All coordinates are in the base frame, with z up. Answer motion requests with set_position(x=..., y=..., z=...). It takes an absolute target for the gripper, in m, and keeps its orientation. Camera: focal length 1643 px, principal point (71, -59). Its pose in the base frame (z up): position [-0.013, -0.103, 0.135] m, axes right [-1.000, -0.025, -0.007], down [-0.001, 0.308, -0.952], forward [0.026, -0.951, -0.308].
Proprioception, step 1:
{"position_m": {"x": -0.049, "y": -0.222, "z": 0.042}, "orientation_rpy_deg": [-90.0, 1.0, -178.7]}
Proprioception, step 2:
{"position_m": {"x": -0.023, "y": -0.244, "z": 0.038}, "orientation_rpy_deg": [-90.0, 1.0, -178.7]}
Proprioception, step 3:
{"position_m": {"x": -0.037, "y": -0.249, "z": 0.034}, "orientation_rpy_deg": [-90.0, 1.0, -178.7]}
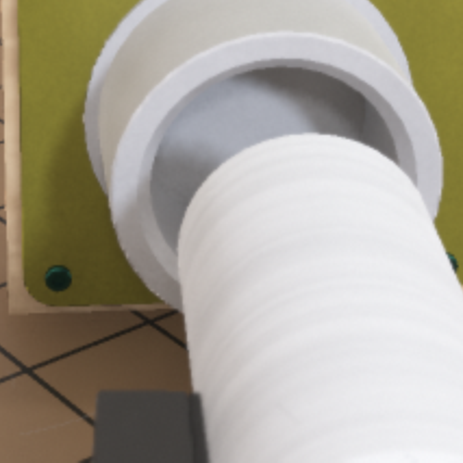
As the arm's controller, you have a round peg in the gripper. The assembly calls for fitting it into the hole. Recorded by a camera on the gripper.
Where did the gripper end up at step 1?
{"x": -0.049, "y": -0.222, "z": 0.042}
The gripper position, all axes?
{"x": -0.037, "y": -0.249, "z": 0.034}
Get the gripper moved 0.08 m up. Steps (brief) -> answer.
Now at {"x": -0.037, "y": -0.249, "z": 0.034}
Move by {"x": 0.000, "y": 0.000, "z": 0.080}
x: -0.037 + 0.000 = -0.037
y: -0.249 + 0.000 = -0.249
z: 0.034 + 0.080 = 0.114
=> set_position(x=-0.037, y=-0.249, z=0.114)
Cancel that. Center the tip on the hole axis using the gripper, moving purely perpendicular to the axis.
set_position(x=-0.037, y=-0.249, z=0.033)
